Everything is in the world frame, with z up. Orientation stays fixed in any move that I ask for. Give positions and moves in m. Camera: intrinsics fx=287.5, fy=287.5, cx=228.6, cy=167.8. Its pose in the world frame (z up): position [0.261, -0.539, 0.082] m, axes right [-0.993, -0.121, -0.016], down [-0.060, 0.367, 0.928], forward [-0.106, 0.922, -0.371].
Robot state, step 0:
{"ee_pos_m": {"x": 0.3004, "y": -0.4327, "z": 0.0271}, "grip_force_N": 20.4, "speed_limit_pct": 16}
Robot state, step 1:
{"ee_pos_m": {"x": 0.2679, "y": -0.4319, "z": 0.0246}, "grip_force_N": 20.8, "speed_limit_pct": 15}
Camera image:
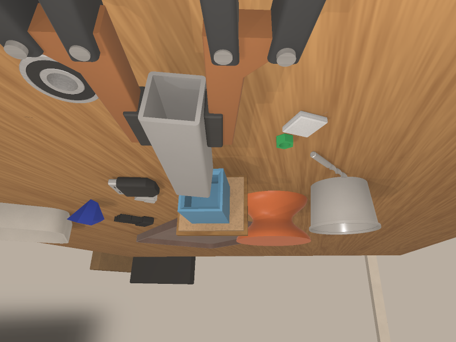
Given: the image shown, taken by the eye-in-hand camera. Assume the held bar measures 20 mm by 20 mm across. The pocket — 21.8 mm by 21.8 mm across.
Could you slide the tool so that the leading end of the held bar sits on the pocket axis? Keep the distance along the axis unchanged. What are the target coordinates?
{"x": 0.2679, "y": -0.4319, "z": 0.0249}
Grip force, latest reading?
20.8 N
